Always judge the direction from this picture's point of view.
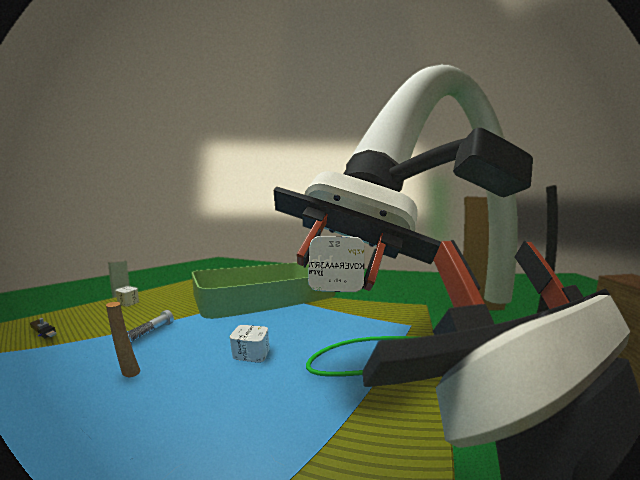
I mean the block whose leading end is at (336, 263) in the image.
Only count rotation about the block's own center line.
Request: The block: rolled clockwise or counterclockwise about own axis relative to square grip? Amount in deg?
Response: counterclockwise, 19°
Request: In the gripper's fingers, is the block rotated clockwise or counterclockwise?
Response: counterclockwise
